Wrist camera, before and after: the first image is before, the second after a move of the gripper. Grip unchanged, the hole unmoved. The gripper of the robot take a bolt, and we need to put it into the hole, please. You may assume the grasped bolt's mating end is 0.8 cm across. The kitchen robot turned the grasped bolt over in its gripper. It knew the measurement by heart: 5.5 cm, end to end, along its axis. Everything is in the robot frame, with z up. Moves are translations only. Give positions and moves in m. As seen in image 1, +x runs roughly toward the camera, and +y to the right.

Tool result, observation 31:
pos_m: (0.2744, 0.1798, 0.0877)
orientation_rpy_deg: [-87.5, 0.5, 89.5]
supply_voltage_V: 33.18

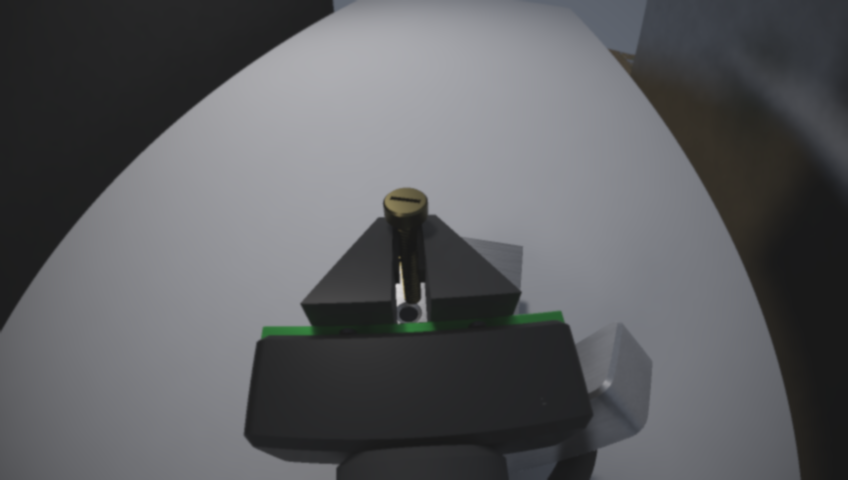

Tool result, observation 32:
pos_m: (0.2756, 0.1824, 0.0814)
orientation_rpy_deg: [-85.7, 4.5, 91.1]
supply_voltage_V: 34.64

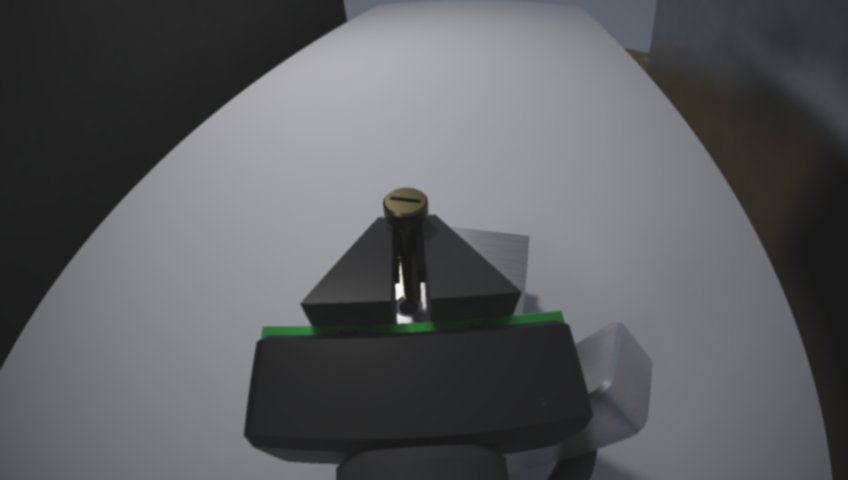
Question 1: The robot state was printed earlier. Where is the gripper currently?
(0.2756, 0.1824, 0.0814)
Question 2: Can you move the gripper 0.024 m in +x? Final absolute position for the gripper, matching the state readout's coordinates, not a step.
(0.2996, 0.1824, 0.0814)
